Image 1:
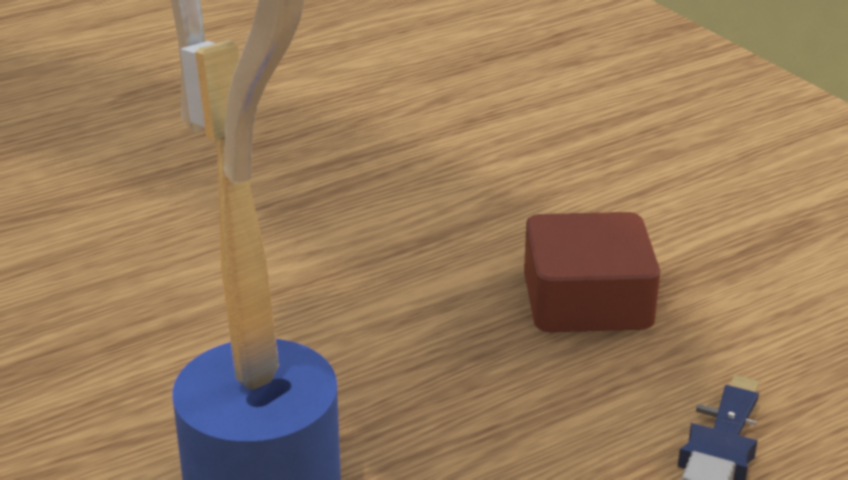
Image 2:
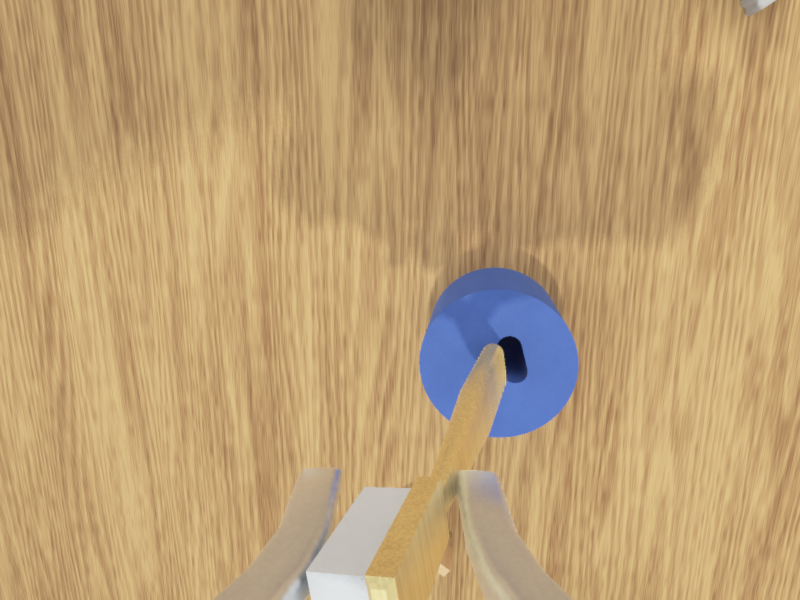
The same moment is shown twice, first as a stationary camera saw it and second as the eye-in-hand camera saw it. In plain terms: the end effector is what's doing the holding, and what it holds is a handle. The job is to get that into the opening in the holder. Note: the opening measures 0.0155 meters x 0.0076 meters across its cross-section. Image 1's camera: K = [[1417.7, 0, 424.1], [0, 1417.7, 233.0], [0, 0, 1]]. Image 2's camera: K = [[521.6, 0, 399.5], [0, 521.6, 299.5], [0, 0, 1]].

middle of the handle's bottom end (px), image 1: (258, 383)
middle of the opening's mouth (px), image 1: (268, 392)
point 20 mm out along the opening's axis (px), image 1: (264, 338)
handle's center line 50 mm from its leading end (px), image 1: (239, 228)
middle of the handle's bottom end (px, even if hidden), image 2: (496, 362)
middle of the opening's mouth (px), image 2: (512, 359)
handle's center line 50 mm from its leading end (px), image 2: (465, 432)
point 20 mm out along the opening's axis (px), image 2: (516, 385)
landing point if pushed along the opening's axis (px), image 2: (496, 361)
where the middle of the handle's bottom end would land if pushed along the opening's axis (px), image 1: (258, 384)
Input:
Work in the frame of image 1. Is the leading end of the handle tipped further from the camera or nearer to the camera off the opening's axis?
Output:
nearer
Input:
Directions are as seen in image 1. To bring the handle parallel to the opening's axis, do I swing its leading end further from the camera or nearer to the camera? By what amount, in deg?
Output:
further, 9°
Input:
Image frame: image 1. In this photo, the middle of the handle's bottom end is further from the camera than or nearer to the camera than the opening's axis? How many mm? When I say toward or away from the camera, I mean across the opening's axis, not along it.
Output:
further, 4.0 mm
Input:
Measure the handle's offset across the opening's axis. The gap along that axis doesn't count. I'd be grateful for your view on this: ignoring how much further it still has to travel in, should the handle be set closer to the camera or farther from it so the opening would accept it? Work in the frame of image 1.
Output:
closer
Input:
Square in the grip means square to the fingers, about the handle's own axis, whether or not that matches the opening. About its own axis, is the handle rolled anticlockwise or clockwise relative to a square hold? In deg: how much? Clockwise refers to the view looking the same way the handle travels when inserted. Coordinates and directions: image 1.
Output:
anticlockwise, 10°
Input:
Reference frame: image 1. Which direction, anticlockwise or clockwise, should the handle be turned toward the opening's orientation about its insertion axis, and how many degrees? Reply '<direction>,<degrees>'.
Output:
anticlockwise,6
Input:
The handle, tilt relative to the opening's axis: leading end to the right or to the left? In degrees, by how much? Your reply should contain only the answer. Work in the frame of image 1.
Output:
right, 2°
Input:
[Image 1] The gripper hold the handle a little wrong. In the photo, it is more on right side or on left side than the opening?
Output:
Left side
